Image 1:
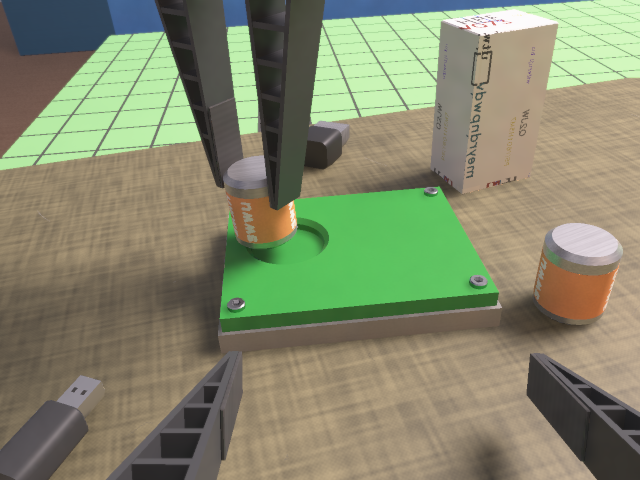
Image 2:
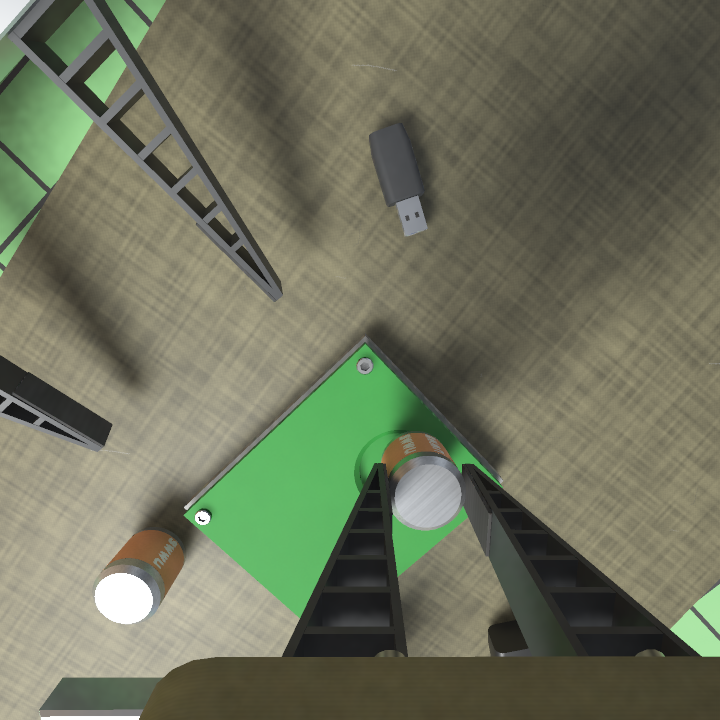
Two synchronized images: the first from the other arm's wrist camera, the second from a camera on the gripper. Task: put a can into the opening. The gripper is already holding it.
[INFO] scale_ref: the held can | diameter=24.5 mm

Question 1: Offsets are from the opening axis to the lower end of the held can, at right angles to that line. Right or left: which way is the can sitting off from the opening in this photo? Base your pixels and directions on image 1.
left
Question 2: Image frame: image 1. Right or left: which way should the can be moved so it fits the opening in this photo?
right
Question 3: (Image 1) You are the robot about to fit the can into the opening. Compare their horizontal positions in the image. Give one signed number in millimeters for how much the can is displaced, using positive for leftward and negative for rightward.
+7.7 mm
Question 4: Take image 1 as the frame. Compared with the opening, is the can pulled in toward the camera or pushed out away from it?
Pulled in
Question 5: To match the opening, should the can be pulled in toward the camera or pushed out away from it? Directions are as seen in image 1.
Pushed out
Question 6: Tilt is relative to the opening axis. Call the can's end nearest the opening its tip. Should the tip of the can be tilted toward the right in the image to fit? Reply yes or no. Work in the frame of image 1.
no
